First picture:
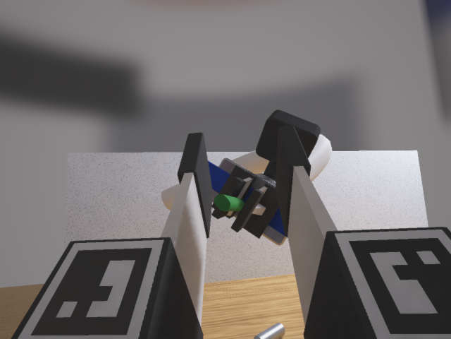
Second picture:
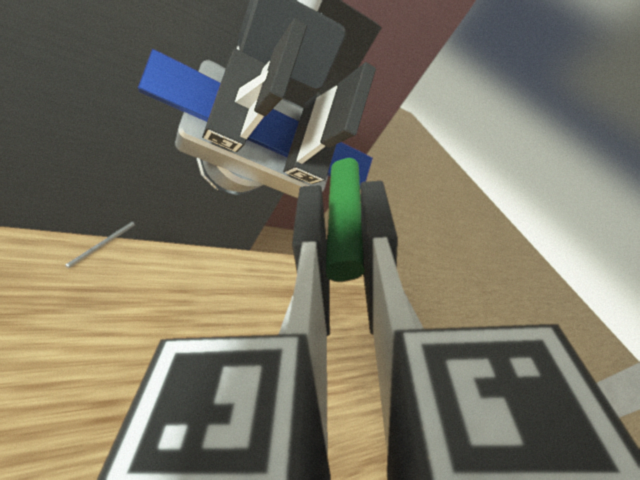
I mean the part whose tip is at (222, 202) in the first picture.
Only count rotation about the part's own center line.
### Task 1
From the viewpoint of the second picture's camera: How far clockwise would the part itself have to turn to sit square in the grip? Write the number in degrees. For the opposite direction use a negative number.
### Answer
15
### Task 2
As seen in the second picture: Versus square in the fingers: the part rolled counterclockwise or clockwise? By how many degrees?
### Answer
15° counterclockwise
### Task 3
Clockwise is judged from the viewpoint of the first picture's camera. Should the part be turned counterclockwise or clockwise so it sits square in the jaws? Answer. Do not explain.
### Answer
counterclockwise
